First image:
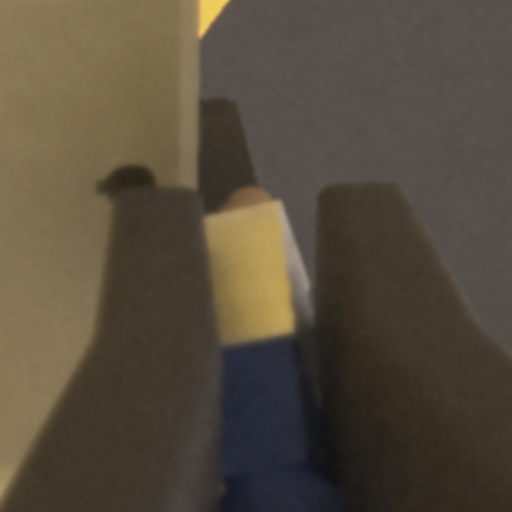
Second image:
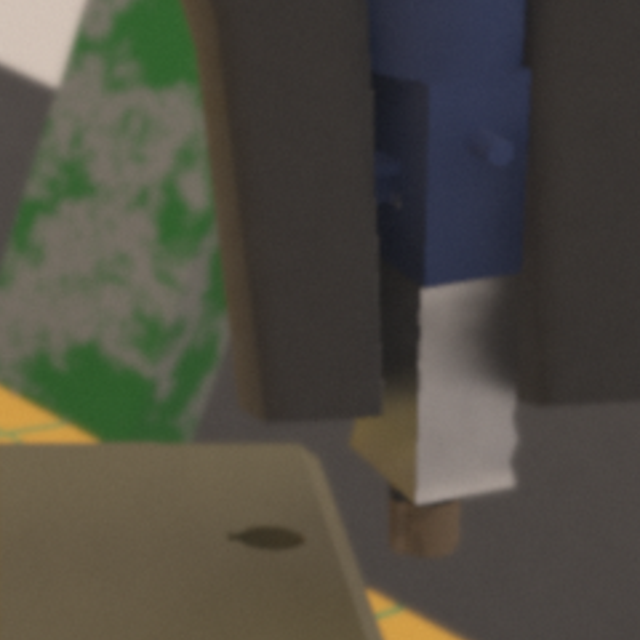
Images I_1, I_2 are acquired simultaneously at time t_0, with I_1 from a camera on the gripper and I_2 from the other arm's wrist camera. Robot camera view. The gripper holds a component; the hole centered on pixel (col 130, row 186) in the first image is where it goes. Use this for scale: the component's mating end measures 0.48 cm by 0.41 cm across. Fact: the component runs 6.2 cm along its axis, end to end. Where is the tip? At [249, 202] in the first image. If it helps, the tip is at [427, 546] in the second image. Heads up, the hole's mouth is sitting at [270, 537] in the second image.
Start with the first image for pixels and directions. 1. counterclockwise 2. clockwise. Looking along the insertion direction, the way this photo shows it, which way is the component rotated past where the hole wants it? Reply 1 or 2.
1
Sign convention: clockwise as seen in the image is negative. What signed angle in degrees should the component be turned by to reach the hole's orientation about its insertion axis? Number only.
-16.3
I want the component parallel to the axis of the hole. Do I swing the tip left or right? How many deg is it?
5.0° left
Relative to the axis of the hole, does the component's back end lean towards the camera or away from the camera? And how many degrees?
3.9° away
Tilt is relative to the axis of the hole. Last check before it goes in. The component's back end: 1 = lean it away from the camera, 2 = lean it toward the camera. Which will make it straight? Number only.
2
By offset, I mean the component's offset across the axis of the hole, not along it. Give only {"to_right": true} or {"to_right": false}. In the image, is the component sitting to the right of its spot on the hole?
{"to_right": true}
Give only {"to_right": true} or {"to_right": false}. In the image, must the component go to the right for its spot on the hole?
{"to_right": false}
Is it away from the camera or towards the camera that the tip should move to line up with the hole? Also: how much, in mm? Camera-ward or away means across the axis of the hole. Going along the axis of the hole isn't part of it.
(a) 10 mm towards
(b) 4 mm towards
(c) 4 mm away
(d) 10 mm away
b
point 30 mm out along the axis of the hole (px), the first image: [168, 424]
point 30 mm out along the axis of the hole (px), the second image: [298, 120]
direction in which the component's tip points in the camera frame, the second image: [0.10, 0.88, 0.47]
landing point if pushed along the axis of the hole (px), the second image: [427, 551]
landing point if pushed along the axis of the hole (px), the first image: [249, 199]
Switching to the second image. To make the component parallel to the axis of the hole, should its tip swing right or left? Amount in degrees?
3.5° left
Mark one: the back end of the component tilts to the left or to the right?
left
